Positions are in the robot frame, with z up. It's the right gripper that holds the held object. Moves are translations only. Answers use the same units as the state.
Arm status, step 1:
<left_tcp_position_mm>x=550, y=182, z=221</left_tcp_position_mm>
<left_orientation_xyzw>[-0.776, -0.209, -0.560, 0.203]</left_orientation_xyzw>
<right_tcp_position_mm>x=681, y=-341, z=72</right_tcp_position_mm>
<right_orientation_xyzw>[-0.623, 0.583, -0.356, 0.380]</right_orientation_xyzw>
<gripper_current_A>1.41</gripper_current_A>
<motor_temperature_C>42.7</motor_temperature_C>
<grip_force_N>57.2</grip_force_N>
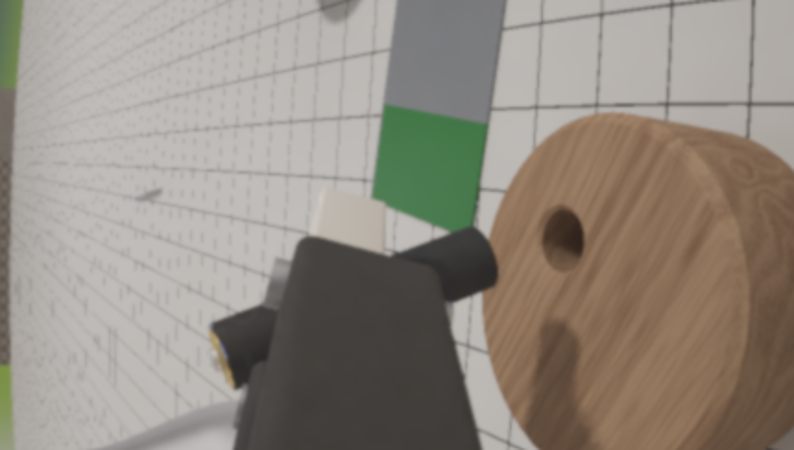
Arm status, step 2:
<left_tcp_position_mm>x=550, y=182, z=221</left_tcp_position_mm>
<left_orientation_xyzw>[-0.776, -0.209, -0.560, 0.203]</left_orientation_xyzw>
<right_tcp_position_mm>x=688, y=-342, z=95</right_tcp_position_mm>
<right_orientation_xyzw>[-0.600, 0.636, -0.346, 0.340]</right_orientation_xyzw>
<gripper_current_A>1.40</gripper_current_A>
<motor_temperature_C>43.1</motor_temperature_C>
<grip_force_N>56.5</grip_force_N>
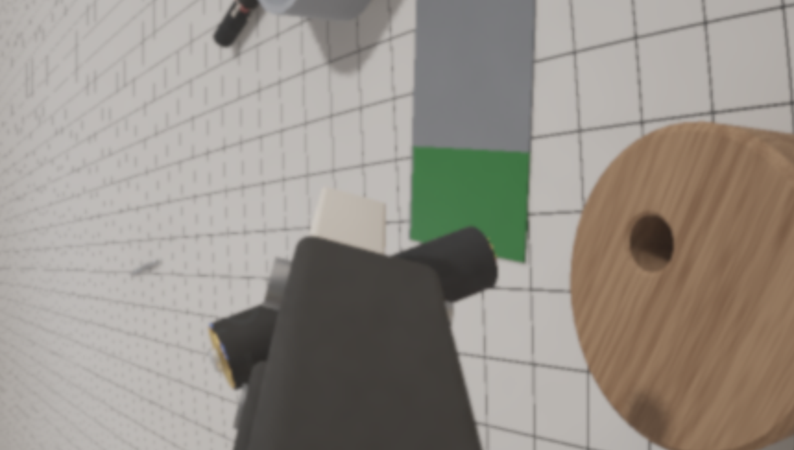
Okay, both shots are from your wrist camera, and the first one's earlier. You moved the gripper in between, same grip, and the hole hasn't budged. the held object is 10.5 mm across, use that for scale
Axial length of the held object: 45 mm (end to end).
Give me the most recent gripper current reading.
1.40 A
